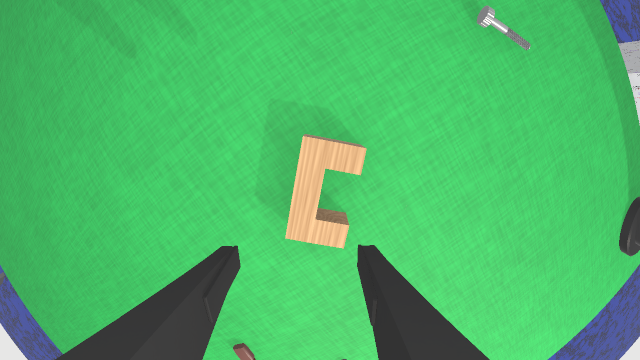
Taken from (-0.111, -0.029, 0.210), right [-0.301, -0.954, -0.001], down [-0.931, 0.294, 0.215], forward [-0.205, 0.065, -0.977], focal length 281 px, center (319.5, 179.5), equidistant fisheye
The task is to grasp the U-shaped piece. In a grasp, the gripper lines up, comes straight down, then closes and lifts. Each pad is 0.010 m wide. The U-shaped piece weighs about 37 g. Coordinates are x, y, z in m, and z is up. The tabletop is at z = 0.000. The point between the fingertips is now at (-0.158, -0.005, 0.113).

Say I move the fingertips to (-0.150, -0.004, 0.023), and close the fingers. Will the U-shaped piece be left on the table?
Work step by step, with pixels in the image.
Open fingertips: (269, 185) and (336, 183)
Their height above the table: 0.023 m
Way in: clear.
The fingers overlap it by 0.005 m from their tips.
Width at the pads: 0.019 m
Once gripped, the pads press on it about 10° from head-on.
Weight: about 37 g
Center of mass: (319, 189), 0.010 m horizontally from the middle of where it's gripped
The pads can hold that.
Answer: No
